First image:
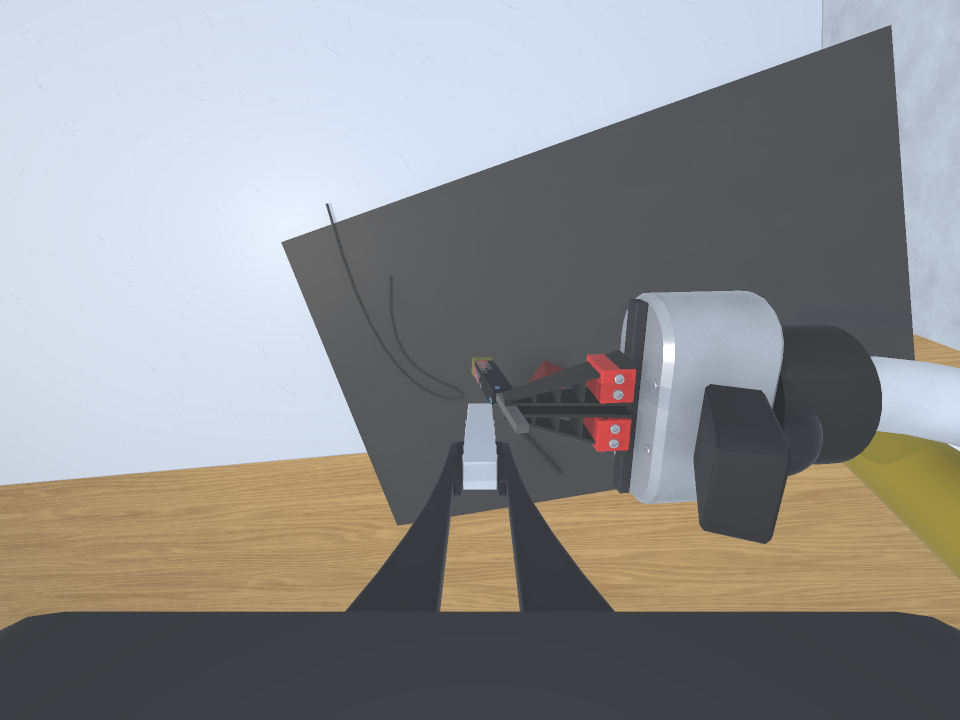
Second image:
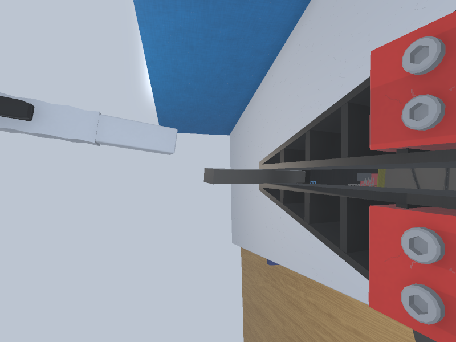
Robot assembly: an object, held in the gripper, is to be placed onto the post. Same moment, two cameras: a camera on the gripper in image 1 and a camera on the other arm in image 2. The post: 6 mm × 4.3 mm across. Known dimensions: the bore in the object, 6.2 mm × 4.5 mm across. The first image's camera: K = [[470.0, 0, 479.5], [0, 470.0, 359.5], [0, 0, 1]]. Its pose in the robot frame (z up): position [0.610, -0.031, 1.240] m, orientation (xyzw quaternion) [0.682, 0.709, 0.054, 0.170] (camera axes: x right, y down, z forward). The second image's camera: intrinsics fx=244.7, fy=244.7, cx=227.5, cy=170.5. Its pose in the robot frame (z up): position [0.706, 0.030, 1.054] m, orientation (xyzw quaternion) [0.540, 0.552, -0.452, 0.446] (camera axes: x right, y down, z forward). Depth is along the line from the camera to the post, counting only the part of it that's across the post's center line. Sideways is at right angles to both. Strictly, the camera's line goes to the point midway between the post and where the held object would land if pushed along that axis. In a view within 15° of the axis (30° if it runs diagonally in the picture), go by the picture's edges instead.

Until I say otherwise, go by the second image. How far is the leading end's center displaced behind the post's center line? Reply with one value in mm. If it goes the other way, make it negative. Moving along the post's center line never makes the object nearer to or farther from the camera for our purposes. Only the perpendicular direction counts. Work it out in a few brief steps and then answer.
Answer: The second image: leading end at [174, 142], post at [208, 175]
The first image: leading end at [480, 412], post at [522, 429]
Let g be the gap along the axis, d the offset away from the second image's camera, and s the offset downward in the second image
s ≈ -10.3 mm
In the second image it looks 12.5 mm out along the axis: 0.88 g + 0.47 d + 0.04 s = 12.5
In the first image it looks -11.8 mm across the axis (right is positive): -0.83 d - 0.56 s = -11.8
Solving: g = 3.4 mm, d = 21.2 mm
Answer: 21.2
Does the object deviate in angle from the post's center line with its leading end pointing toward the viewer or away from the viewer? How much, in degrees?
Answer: toward, 12 degrees
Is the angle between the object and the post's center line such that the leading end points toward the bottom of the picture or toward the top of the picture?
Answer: down
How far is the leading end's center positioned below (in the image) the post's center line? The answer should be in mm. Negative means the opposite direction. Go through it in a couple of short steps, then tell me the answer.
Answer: Leading end at [174, 142], post at [208, 175]
Gap along the axis ≈ 3.3 mm
Pushed straight on, it lands at [182, 143]
Its miss has a component of 30.9 px toward the top of the picture
Scale that way ≈ 3.01 px/mm
Offset = 30.9 / 3.01 = 10.3 mm
Answer: -10.3
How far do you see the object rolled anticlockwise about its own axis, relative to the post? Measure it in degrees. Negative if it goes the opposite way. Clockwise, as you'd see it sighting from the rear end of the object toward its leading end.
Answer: 3
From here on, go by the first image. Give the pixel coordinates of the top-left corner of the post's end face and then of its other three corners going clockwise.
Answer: [516, 424], [529, 424], [528, 433], [515, 433]
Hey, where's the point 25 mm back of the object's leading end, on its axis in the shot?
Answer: [480, 433]
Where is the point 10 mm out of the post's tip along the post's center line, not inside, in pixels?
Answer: [529, 439]
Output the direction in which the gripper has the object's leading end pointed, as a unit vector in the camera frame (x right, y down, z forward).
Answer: [0.00, -0.20, 0.98]
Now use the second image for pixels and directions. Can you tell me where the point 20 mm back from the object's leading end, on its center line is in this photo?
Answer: [113, 132]
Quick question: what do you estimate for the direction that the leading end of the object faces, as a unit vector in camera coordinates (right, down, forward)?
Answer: [0.93, 0.13, 0.35]
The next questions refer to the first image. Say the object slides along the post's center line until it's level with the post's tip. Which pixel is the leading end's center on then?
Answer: [478, 409]
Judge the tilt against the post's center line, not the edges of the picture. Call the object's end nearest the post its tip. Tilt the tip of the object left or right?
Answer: Left
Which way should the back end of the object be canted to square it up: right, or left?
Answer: It should be canted right.
